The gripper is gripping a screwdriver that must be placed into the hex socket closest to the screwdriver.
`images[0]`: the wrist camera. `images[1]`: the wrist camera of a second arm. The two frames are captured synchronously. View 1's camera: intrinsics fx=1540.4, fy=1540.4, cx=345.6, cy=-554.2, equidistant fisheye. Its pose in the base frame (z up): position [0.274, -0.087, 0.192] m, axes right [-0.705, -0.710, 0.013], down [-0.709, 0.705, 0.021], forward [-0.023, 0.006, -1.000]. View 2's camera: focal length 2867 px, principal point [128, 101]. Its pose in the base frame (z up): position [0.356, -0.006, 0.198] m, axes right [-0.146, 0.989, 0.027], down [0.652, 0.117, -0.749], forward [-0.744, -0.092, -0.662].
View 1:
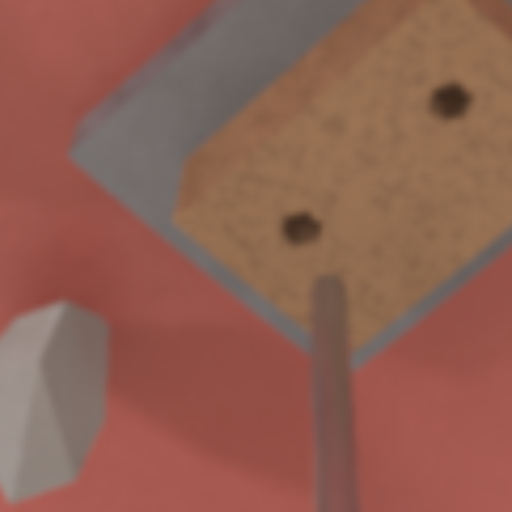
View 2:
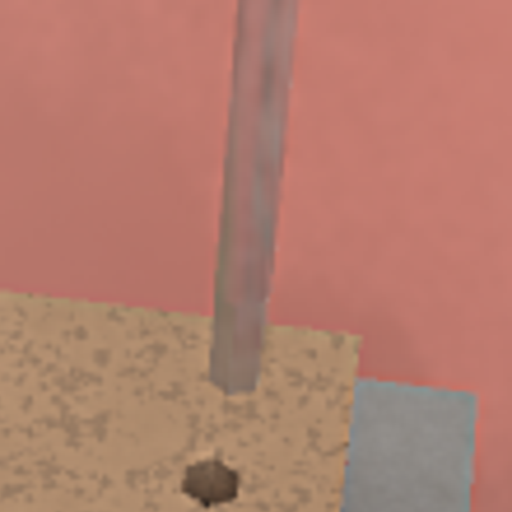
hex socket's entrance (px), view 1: [301, 230]
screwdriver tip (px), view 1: [328, 286]
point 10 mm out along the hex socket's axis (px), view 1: [300, 273]
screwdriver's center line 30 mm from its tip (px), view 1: [334, 443]
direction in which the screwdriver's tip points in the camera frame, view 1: [-0.03, -0.05, 1.00]
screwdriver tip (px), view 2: [234, 378]
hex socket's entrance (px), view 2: [210, 478]
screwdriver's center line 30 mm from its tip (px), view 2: [261, 82]
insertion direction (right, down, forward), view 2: [-0.03, 0.75, 0.66]
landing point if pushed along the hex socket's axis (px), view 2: [230, 429]
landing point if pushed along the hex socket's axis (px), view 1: [328, 261]

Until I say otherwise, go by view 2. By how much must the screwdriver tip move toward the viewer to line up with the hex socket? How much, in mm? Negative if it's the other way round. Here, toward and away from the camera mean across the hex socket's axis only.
5.3

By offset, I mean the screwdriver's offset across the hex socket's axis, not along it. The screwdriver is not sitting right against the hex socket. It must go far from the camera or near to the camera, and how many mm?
Near to the camera, by 5.3 mm.

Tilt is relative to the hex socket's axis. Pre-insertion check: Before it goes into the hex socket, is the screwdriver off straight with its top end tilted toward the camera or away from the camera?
Its top end is tilted 2° away from the camera.

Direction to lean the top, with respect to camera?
Toward the camera.
